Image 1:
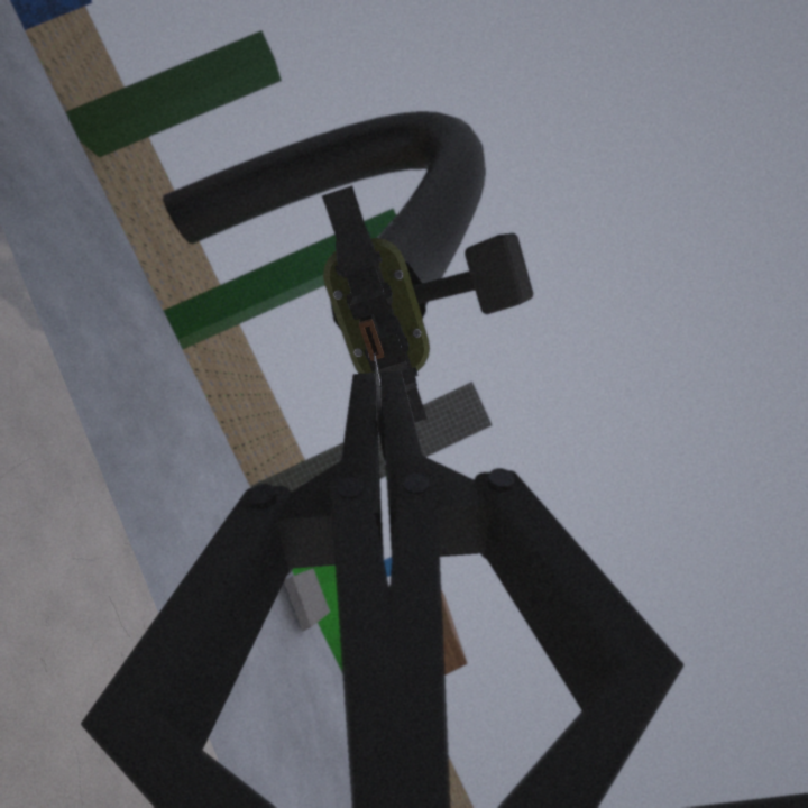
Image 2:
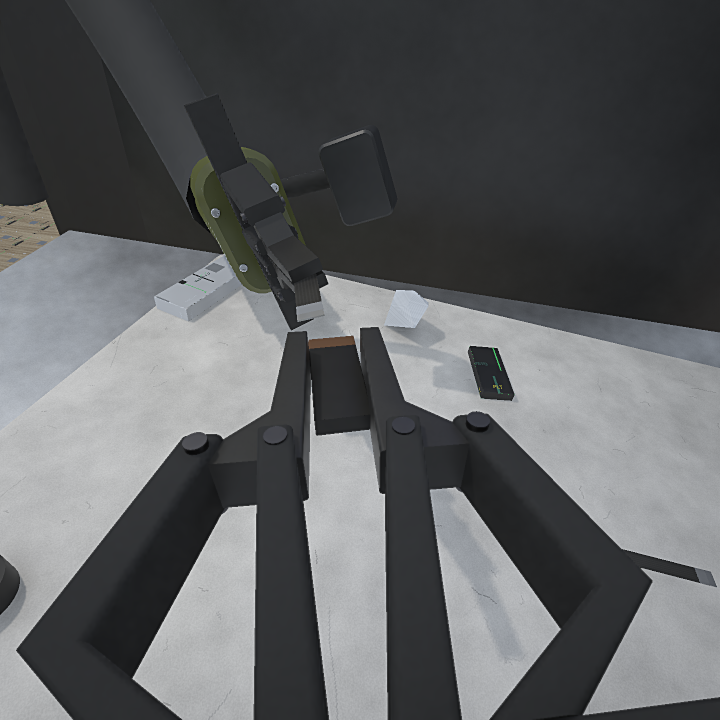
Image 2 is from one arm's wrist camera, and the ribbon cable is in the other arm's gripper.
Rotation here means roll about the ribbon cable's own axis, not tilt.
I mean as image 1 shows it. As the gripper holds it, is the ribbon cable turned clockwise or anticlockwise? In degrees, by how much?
anticlockwise, 7°
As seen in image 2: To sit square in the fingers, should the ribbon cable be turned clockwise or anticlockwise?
anticlockwise
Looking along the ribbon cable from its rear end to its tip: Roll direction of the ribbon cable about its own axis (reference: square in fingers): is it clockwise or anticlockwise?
anticlockwise
